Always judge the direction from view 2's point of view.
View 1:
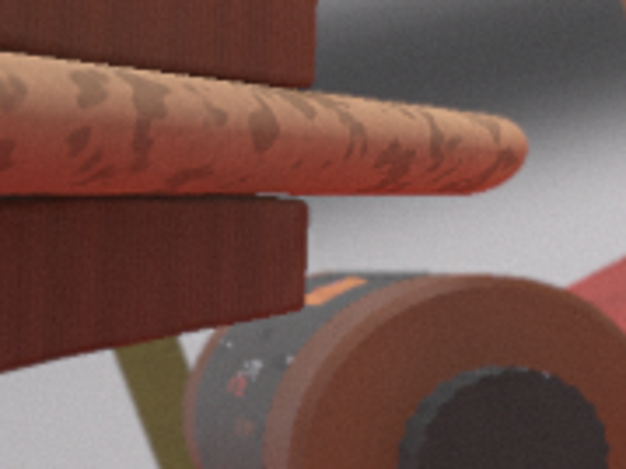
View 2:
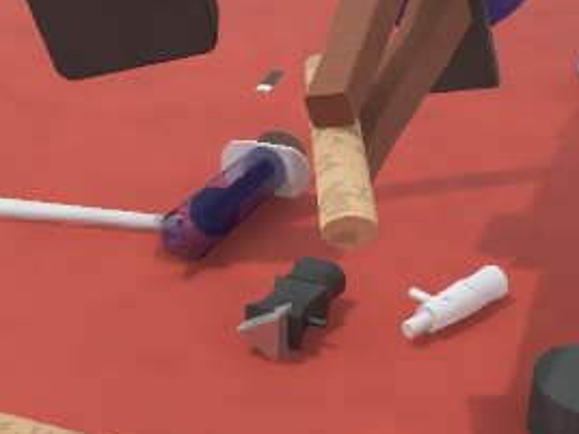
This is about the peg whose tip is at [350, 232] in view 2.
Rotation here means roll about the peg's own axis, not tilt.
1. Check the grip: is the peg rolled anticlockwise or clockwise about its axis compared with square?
clockwise
